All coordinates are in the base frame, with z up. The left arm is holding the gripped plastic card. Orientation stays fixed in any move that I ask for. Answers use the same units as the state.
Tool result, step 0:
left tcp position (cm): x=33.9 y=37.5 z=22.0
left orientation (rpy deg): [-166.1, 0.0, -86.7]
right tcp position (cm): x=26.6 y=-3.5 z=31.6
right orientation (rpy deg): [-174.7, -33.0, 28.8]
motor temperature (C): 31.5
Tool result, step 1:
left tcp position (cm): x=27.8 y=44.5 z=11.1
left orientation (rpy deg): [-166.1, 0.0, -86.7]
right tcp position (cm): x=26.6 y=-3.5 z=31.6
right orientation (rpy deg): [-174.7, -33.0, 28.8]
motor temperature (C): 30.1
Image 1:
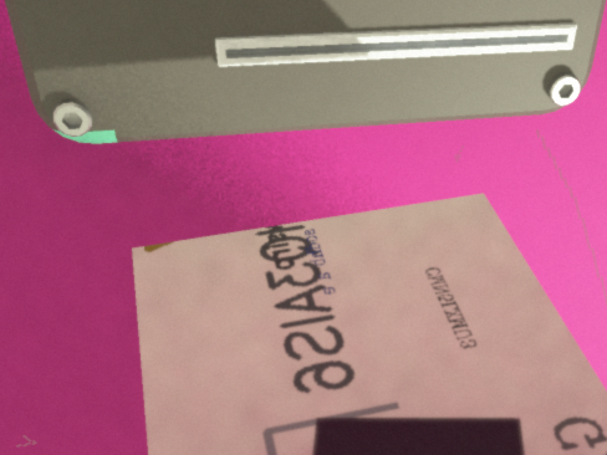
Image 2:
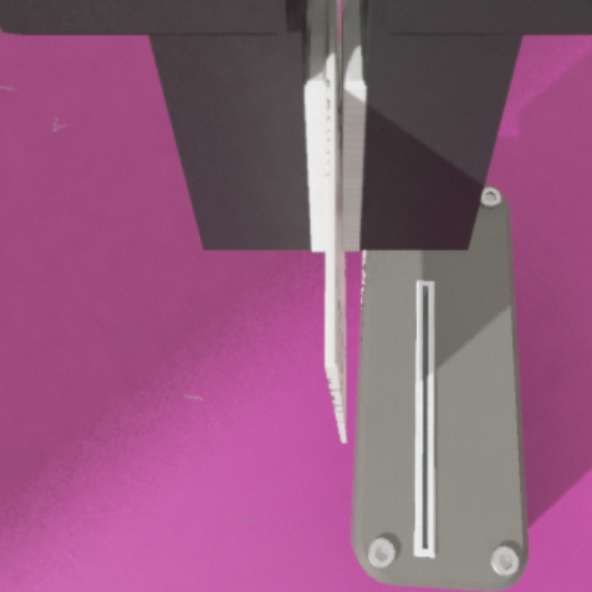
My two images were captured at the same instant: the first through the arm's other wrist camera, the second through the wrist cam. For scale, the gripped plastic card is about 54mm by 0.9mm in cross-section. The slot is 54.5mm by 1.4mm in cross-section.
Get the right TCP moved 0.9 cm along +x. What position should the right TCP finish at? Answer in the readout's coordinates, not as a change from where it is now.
x=27.5 y=-3.5 z=31.6
